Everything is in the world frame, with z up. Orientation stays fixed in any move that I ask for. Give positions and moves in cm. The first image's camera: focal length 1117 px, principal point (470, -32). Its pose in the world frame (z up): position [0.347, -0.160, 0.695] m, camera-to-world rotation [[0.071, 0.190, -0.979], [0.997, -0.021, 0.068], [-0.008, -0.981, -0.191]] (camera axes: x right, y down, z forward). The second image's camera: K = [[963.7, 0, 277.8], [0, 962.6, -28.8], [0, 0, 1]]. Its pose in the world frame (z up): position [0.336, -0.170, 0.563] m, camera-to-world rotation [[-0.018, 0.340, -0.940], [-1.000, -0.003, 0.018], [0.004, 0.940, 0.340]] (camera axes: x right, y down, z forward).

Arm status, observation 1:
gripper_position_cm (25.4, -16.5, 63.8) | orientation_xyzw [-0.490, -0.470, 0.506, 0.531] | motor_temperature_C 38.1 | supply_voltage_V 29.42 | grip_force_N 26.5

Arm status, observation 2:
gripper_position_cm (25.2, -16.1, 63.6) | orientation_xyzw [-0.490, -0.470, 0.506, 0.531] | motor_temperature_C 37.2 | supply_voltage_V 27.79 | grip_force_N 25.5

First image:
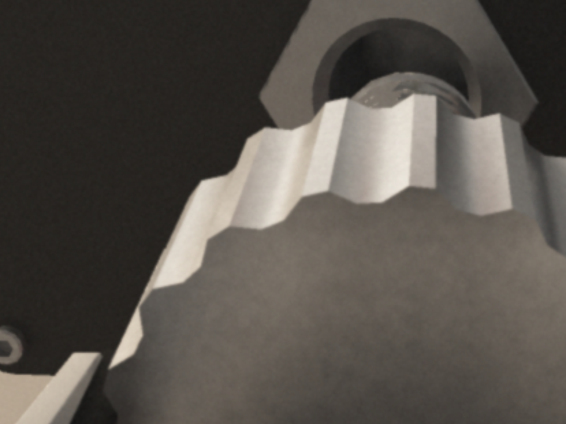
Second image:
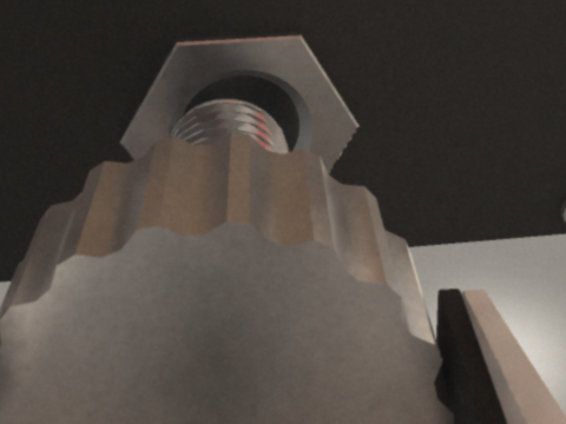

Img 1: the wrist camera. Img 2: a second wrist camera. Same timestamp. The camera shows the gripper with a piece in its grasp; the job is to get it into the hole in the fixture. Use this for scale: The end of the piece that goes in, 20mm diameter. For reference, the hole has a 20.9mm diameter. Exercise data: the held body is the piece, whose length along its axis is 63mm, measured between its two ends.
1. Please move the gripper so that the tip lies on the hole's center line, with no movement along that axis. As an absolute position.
(25.2, -16.4, 63.8)
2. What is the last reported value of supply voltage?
27.79 V
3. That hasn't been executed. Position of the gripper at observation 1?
(25.4, -16.5, 63.8)
